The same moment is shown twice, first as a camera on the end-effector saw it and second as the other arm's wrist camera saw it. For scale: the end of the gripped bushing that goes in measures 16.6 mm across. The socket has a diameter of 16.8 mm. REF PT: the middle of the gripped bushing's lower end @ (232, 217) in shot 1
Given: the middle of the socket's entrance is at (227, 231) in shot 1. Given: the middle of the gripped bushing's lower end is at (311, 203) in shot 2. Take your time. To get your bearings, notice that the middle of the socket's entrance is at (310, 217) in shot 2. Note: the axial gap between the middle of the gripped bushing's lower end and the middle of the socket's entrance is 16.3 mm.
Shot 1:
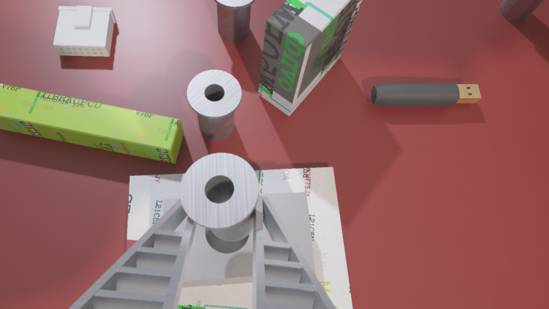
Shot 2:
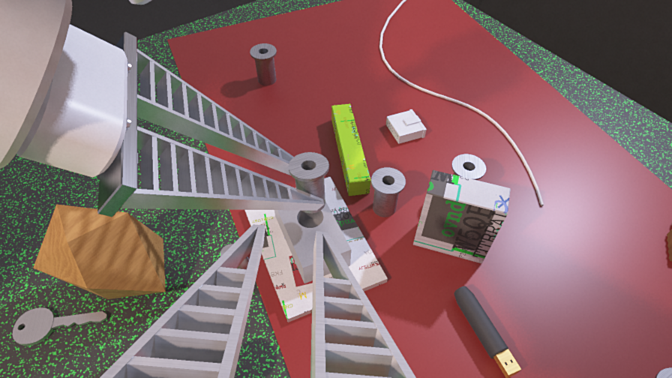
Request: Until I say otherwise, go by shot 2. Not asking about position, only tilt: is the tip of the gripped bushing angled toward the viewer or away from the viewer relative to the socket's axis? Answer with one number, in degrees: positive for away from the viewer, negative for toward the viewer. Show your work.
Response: If it were straight, the gripped bushing would be seen about 37° from end-on
It's seen about 44° from end-on
Its top leans 44 - 37 = 7° away from the viewer, so its tip points toward the viewer
=> -7

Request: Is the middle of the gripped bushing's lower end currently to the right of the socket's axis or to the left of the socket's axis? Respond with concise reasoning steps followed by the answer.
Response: Tip at (311, 203), socket at (310, 217)
Gap along the axis ≈ 16.3 mm
Pushed straight in, it lands at (312, 218)
Its miss has a component of 2.2 px to the right
Scale that way ≈ 1.59 px/mm
Offset = 2.2 / 1.59 = 1.4 mm
=> Right

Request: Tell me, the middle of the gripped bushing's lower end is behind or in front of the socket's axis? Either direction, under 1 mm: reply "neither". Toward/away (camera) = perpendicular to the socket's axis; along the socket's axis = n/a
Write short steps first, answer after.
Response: Shot 2: tip at (311, 203), socket at (310, 217)
Shot 1: tip at (232, 217), socket at (227, 231)
Let g be the gap along the axis, d the offset away from shot 2's camera, and s the offset to the right in shot 2
s ≈ 1.4 mm
In shot 2 it looks 8.3 mm out along the axis: 0.58 g + 0.81 d = 8.3
In shot 1 it looks 1.8 mm across the axis (right is positive): -0.95 d + 0.32 s = 1.8
Solving: g = 16.3 mm, d = -1.4 mm
=> In front
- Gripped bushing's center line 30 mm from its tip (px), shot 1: (219, 189)
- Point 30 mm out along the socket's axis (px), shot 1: (226, 209)
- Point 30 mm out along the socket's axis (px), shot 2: (308, 187)
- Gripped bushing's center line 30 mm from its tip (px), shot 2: (308, 165)
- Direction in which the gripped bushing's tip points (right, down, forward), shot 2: [0.02, 0.72, 0.70]
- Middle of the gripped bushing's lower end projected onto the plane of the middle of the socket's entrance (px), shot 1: (232, 228)
